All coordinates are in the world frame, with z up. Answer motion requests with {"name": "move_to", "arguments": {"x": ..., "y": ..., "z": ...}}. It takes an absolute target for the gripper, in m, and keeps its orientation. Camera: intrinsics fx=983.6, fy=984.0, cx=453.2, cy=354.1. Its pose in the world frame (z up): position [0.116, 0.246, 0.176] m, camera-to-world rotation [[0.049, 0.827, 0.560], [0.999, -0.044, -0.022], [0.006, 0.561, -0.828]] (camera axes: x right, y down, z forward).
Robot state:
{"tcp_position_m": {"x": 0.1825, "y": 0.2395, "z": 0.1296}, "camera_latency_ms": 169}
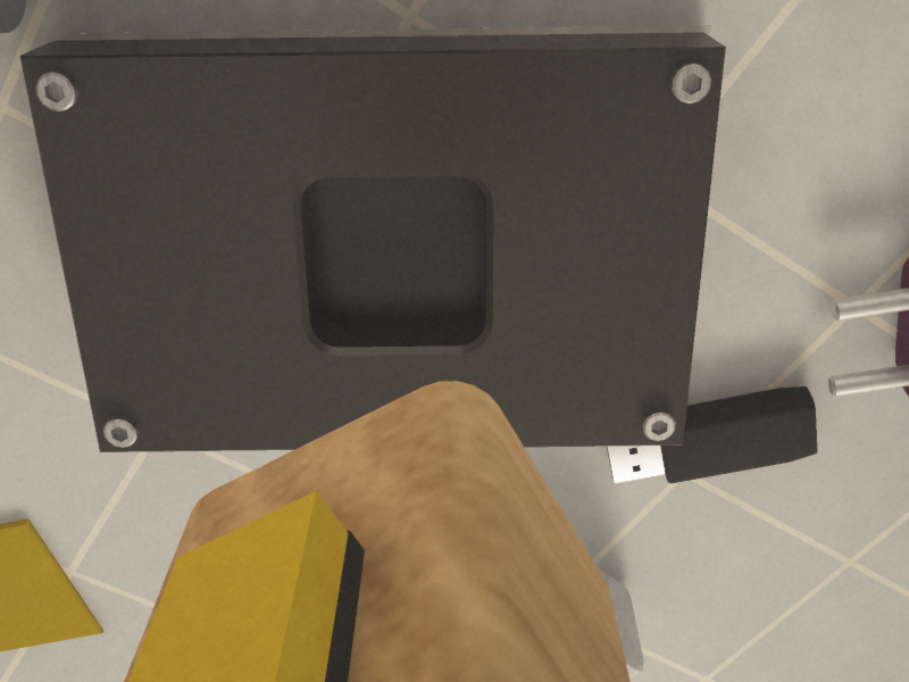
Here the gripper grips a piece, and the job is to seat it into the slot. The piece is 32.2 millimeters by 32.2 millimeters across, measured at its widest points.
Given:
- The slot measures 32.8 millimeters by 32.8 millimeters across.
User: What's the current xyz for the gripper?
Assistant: {"x": 0.1825, "y": 0.2395, "z": 0.1296}

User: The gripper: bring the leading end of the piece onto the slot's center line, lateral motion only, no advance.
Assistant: {"name": "move_to", "arguments": {"x": 0.1871, "y": 0.2339, "z": 0.1302}}

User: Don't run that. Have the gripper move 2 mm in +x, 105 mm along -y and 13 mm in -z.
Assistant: {"name": "move_to", "arguments": {"x": 0.1845, "y": 0.1345, "z": 0.1166}}
